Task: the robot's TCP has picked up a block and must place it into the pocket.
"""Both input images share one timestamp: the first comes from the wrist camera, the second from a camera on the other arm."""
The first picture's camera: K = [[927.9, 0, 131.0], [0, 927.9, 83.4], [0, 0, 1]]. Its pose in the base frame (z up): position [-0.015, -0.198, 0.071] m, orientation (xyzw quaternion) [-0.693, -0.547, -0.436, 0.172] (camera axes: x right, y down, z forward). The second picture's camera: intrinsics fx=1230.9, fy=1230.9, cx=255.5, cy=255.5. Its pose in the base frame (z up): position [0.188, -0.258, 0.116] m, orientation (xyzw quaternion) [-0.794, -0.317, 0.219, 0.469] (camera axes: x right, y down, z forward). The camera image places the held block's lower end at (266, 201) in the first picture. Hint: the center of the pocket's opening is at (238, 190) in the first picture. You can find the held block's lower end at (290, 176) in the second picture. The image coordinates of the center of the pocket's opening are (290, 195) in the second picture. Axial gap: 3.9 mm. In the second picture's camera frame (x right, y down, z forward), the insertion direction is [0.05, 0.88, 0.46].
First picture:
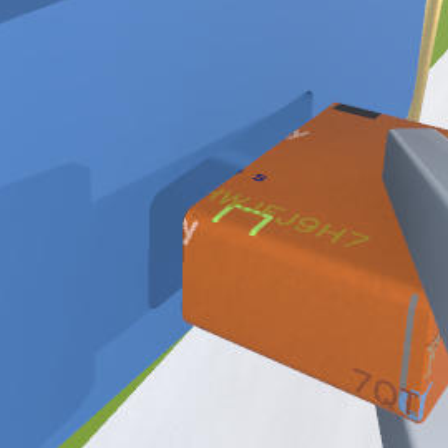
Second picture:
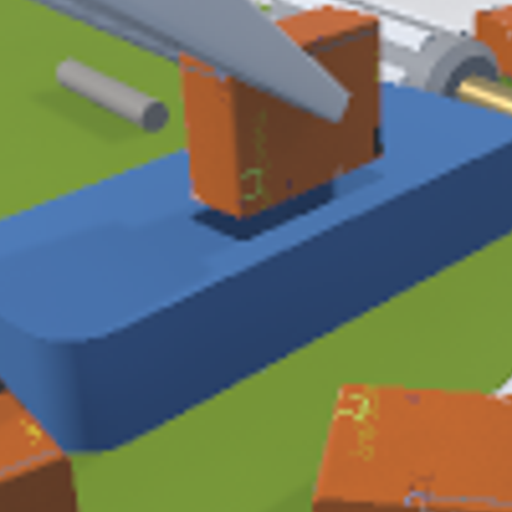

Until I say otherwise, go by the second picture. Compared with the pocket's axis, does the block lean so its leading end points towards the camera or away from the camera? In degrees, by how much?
1.1 degrees towards
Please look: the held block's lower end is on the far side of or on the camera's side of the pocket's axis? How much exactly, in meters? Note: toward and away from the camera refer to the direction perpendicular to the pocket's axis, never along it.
0.0002 m to the camera's side
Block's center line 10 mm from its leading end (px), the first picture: (343, 227)
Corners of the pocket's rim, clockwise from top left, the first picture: (149, 197), (314, 86), (305, 185), (148, 315)
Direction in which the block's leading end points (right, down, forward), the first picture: [-0.79, -0.22, 0.57]
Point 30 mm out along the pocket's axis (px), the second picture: (283, 37)
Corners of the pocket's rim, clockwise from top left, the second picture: (186, 217), (331, 155), (388, 175), (243, 242)
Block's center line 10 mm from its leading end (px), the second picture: (287, 125)
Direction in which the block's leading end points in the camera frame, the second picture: [0.06, 0.89, 0.45]
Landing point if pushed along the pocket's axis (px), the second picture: (291, 196)
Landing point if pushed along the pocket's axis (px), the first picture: (238, 191)
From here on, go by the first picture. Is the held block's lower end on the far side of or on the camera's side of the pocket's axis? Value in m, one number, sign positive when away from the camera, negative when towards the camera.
0.0001
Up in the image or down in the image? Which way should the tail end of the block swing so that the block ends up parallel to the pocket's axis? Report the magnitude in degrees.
1.2 degrees down
